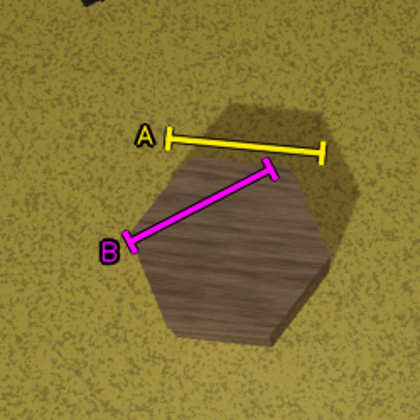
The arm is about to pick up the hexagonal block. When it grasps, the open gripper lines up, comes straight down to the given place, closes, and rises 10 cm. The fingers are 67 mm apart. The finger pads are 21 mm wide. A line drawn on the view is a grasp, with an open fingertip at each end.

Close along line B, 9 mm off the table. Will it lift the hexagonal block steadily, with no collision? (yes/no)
no
